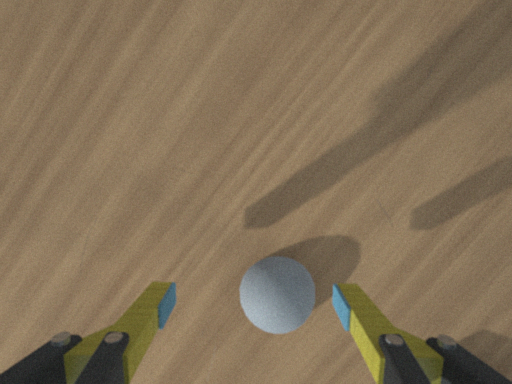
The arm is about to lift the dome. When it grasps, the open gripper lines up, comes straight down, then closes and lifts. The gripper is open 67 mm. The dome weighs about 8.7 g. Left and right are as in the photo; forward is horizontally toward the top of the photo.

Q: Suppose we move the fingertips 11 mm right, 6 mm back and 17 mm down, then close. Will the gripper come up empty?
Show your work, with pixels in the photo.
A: Open fingertips: (209, 285) and (344, 286)
Their height above the table: 4 mm
Way in: clear.
The fingers overlap it by 15 mm from their tips.
Width at the pads: 36 mm
Once gripped, the pads press on it about 15° from head-on.
Weight: about 8.7 g
Center of mass: (278, 299), 5 mm horizontally from the middle of where it's gripped
The pads can hold that.
Answer: No
